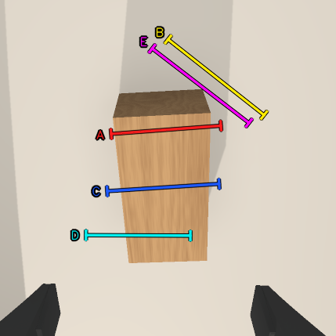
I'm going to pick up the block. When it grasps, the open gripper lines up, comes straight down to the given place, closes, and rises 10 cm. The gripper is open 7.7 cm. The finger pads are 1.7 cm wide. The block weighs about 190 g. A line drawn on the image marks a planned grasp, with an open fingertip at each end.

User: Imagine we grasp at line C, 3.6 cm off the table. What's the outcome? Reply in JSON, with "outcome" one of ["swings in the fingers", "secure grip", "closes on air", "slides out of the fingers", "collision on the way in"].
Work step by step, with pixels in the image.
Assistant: Open fingertips: (107, 191) and (219, 183)
Way in: clear.
The fingers overlap it by 1.1 cm from their tips.
Width at the pads: 5.7 cm
Once gripped, the pads press on it head-on.
Weight: about 190 g
Center of mass: (164, 179), 0.1 cm horizontally from the middle of where it's gripped
The pads can hold that.
Answer: {"outcome": "secure grip"}
